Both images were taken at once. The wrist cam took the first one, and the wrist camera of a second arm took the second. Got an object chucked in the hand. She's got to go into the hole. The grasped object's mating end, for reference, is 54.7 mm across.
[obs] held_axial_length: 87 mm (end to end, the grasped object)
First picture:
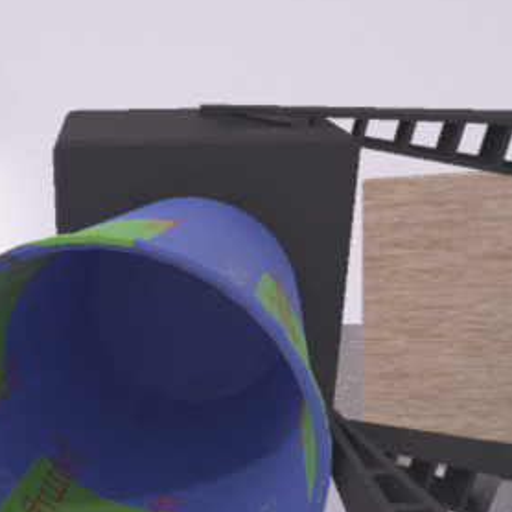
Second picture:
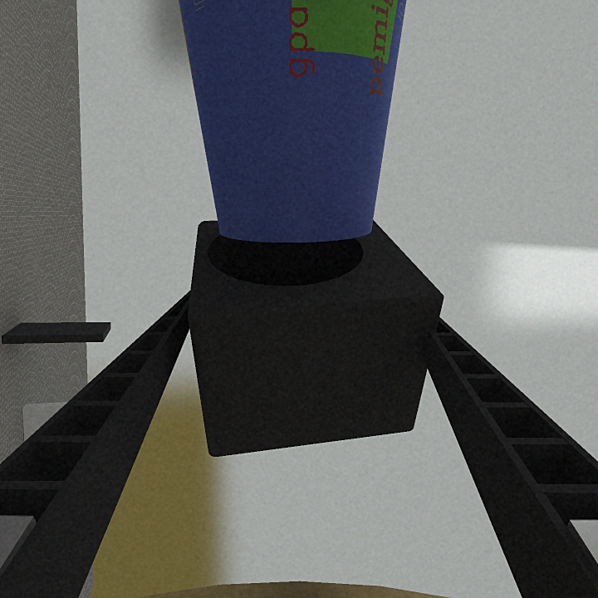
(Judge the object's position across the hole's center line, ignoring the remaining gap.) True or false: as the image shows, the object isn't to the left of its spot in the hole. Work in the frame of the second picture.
True
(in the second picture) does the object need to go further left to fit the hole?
yes
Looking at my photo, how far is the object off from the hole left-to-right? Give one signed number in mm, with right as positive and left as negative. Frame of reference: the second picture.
+3.6 mm
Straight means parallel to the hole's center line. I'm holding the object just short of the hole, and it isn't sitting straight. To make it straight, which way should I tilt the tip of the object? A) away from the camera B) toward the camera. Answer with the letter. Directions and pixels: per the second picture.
A
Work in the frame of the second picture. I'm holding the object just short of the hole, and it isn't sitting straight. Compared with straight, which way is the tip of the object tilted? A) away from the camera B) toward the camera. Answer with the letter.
B
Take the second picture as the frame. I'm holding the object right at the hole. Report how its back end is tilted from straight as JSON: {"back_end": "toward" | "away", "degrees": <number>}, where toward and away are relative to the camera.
{"back_end": "away", "degrees": 14}
